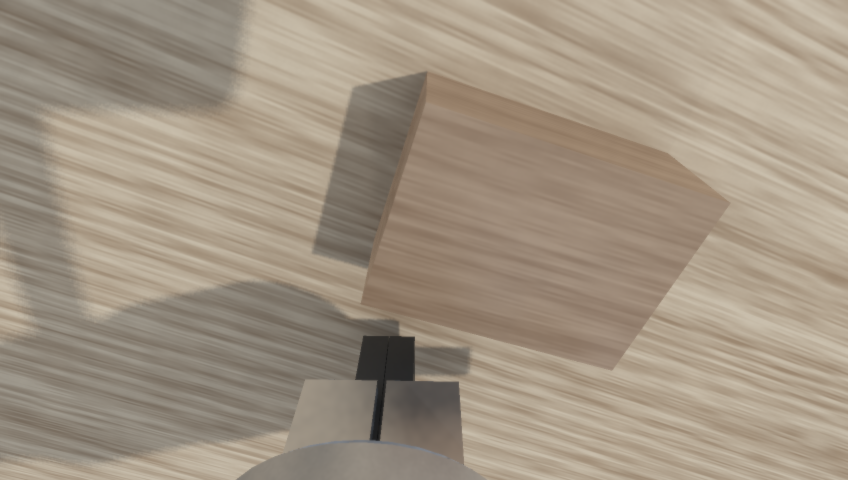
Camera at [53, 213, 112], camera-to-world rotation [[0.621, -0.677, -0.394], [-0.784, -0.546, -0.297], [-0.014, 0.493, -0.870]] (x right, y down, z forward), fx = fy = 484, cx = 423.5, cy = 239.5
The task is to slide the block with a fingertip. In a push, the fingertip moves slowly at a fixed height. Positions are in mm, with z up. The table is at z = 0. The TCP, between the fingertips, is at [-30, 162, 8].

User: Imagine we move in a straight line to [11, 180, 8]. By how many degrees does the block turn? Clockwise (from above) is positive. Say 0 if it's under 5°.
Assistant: 21

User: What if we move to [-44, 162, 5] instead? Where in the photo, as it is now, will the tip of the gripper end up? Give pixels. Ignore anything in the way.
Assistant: [362, 375]
